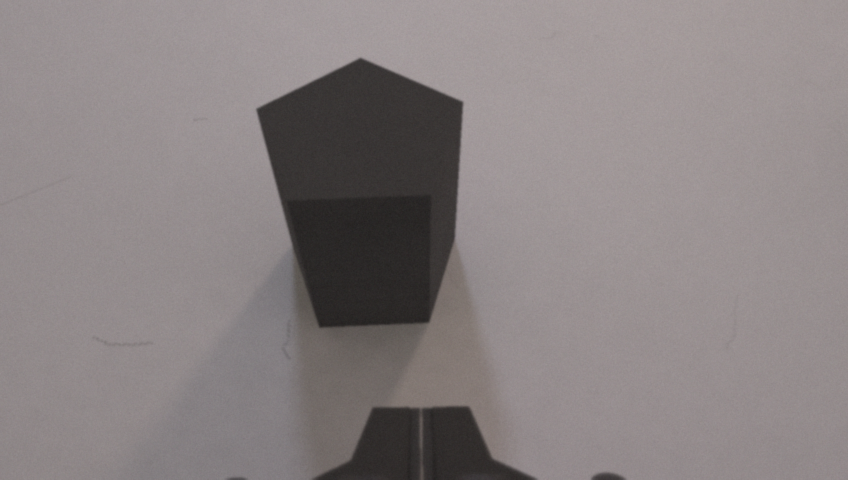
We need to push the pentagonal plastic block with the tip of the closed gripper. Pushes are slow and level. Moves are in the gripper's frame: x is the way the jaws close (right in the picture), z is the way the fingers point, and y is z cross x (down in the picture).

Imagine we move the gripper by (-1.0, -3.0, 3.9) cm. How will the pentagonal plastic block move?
It slides along with almost no turn.
